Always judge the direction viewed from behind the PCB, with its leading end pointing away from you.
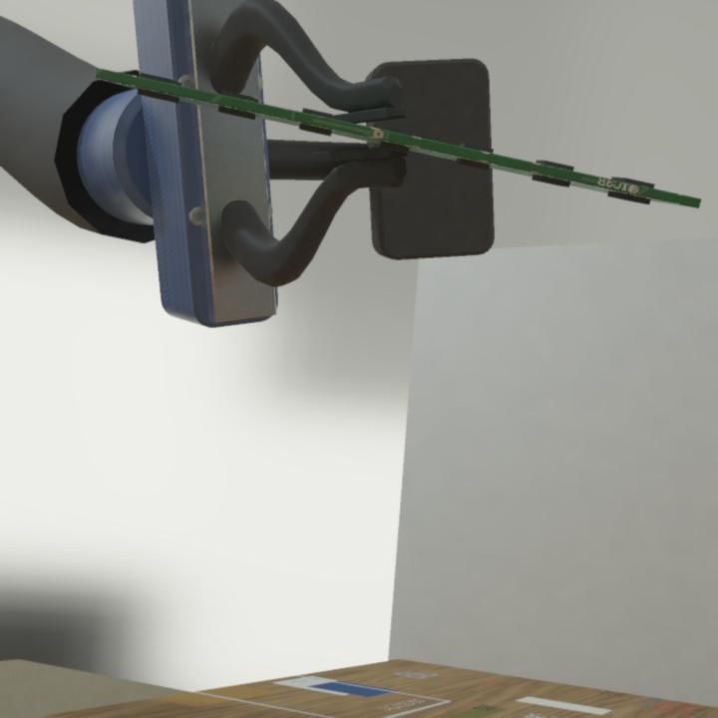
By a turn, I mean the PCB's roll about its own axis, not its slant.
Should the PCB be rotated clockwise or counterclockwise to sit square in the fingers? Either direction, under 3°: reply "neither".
Clockwise
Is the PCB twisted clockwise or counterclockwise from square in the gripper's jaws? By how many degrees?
Counterclockwise, 15°
